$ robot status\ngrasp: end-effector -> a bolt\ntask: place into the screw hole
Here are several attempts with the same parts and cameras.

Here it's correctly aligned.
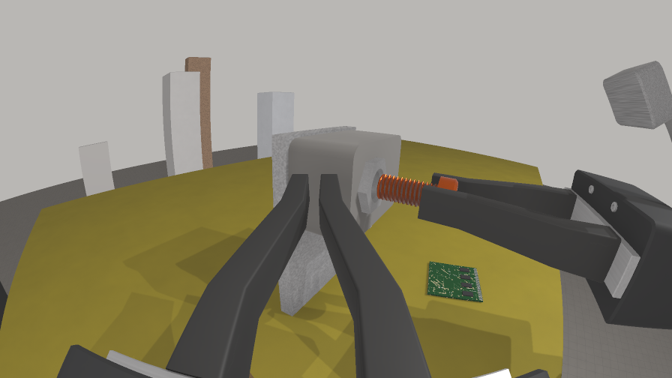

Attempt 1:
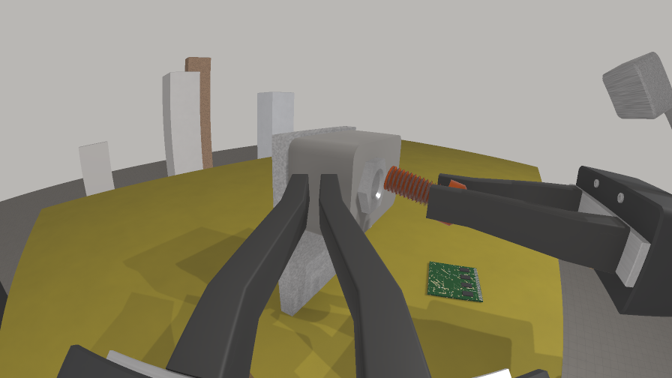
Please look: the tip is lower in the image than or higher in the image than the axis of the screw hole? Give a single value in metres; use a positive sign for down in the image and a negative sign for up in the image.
-0.006
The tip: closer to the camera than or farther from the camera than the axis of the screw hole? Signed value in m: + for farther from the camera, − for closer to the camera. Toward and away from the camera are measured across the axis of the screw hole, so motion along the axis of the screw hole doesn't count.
-0.002
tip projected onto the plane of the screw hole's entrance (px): [378, 175]
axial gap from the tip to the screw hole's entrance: 0.006 m

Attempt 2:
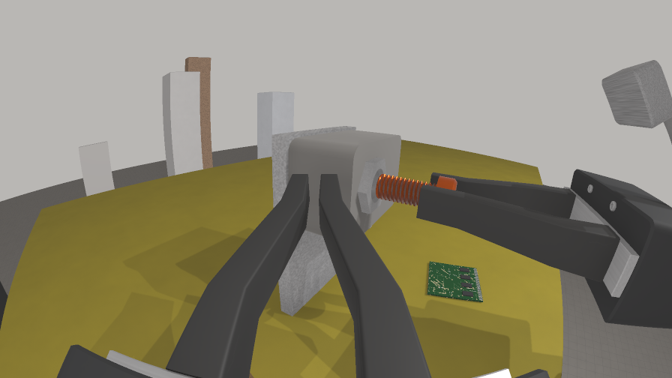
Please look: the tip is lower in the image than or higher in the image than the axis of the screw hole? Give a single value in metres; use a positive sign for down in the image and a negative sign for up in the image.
0.000
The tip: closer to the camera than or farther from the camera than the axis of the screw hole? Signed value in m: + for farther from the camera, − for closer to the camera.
0.000
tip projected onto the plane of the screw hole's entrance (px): [378, 185]
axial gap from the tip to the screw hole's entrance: 0.001 m

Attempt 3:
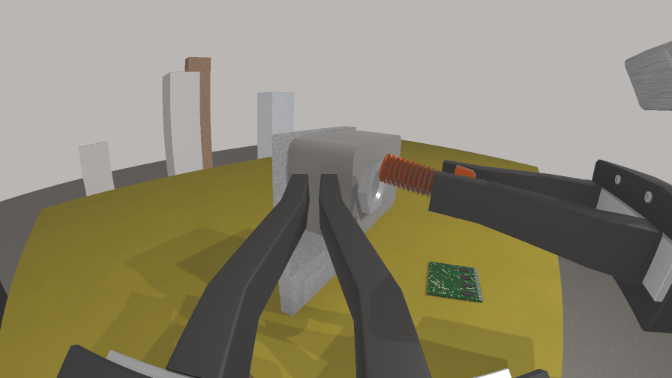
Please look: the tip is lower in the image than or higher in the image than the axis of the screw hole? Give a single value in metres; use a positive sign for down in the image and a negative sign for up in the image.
-0.011
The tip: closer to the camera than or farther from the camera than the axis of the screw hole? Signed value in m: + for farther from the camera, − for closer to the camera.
-0.023
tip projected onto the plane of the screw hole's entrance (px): [367, 164]
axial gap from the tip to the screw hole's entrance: 0.009 m

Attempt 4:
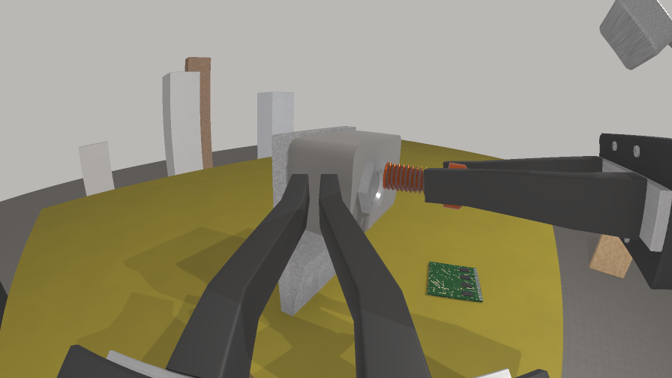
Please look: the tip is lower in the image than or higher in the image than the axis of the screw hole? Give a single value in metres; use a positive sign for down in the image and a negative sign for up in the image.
-0.007
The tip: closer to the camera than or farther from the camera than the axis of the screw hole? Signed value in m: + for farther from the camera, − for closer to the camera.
-0.009
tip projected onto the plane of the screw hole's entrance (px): [375, 173]
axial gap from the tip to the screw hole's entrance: 0.006 m

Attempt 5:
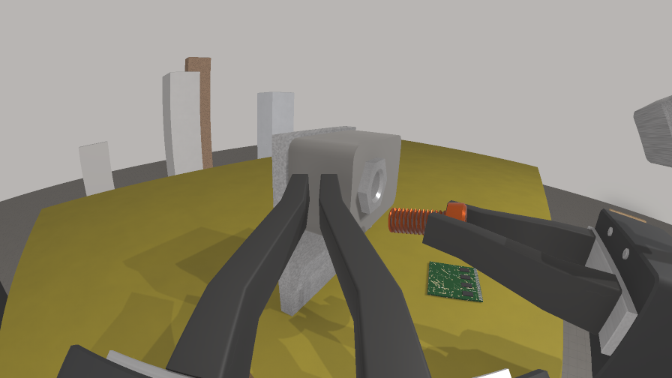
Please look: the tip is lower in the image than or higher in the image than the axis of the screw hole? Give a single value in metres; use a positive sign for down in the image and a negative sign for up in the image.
0.019
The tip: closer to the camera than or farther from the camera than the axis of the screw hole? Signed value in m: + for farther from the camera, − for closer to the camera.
0.007
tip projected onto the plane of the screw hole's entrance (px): [374, 215]
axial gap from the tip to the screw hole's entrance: 0.012 m

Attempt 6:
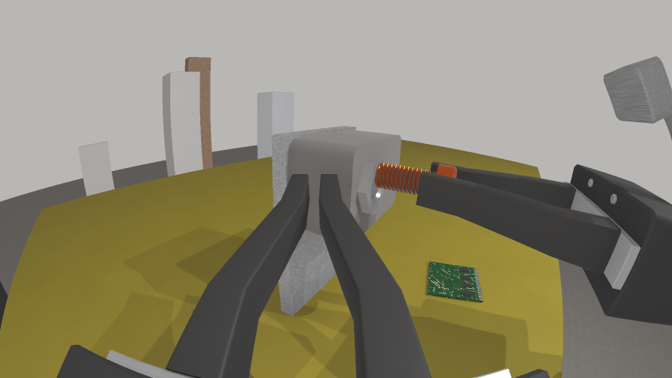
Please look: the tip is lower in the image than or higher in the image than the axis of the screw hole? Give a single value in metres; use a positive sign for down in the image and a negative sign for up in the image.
-0.007
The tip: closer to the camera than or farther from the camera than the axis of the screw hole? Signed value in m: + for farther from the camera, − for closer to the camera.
-0.002
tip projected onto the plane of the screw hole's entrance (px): [378, 174]
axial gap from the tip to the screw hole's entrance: 0.000 m

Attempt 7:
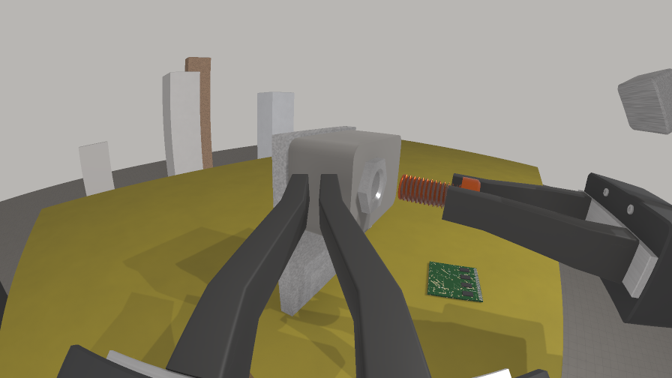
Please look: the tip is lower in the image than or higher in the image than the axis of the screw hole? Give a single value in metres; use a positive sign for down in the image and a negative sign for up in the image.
-0.002
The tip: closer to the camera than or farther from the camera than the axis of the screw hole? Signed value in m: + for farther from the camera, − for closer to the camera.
0.000
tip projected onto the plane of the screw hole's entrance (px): [378, 182]
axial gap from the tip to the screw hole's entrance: 0.015 m
